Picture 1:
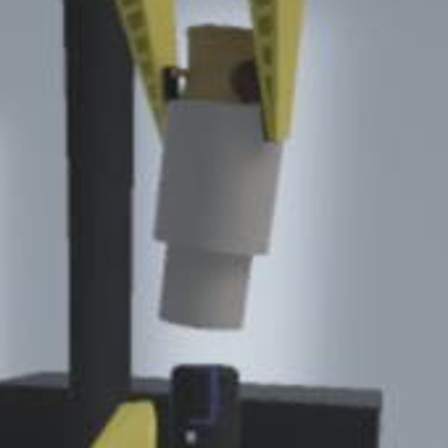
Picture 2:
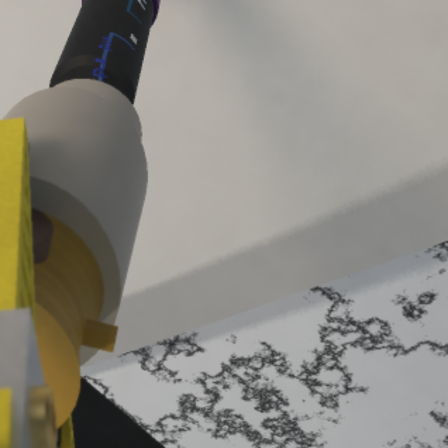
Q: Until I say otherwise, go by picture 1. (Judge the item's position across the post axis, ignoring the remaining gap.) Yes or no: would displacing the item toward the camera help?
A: Yes
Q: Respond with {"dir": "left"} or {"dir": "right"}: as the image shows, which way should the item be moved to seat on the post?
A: {"dir": "right"}
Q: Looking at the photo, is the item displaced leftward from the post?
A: Yes
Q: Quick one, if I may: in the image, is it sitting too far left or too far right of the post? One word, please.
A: left
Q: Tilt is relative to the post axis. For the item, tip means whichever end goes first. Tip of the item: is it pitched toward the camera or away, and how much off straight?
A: Away, 7°
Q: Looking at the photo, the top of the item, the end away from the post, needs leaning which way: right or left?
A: left
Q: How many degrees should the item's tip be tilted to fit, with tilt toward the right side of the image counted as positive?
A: 6°
